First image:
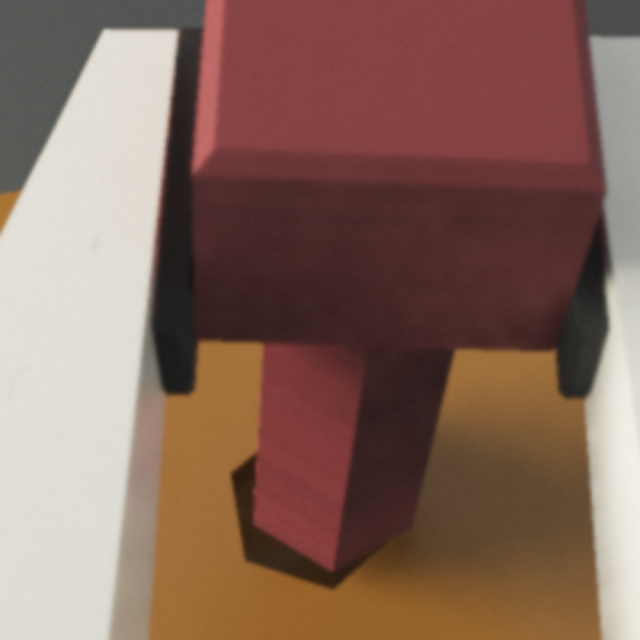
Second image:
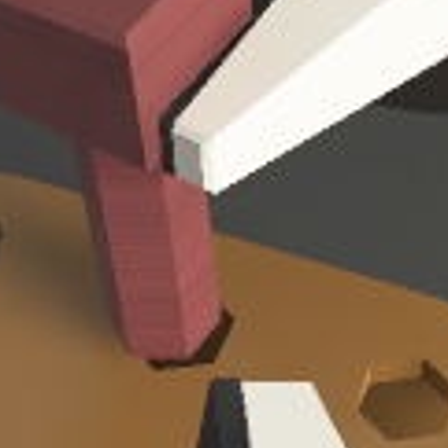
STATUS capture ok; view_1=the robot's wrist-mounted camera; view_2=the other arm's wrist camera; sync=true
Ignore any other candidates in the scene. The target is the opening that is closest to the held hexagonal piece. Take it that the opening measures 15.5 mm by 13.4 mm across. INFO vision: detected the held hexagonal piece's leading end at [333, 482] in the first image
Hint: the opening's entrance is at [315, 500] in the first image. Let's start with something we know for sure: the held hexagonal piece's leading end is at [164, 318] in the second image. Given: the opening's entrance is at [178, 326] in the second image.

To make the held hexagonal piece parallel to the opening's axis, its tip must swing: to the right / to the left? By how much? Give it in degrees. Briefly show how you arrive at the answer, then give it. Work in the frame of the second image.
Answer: Tip at [164, 318]
50 mm back along its center line: [118, 40]
If it were straight, that would be at [139, 45]
The difference has a component of 20.1 px to the left
At about 9.17 px/mm, that's 20.1 / 9.17 = 2.2 mm
Its rear end leans asin(2.2 / 50) = 3° that way, so its tip points to the right
So: Left, 3°
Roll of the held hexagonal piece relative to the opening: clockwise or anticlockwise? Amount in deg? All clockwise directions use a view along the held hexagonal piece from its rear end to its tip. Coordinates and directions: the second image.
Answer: Clockwise, 12°
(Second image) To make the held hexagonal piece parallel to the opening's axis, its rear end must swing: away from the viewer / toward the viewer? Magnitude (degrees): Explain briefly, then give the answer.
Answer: Tip at [164, 318]
50 mm back along its center line: [118, 40]
If it were straight, that would be at [139, 45]
The difference has a component of 7.7 px away from the viewer
At about 6.2 px/mm, that's 7.7 / 6.2 = 1.2 mm
Its rear end leans asin(1.2 / 50) = 1° that way, so its tip points toward the viewer
So: Toward, 1°
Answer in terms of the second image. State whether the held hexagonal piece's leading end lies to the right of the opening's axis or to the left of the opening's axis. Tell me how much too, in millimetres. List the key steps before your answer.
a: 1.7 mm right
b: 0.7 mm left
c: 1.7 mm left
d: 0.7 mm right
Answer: Tip at [164, 318], opening at [178, 326]
Gap along the axis ≈ 1.8 mm
Pushed straight in, it lands at [164, 326]
Its miss has a component of 13.0 px to the left
Scale that way ≈ 7.49 px/mm
Offset = 13.0 / 7.49 = 1.7 mm
So: c
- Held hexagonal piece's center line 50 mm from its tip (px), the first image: [381, 142]
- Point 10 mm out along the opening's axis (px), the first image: [315, 451]
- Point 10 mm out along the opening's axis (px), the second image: [174, 281]
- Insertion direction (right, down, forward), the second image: [0.12, 0.58, 0.80]
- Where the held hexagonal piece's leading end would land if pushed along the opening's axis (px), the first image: [333, 490]
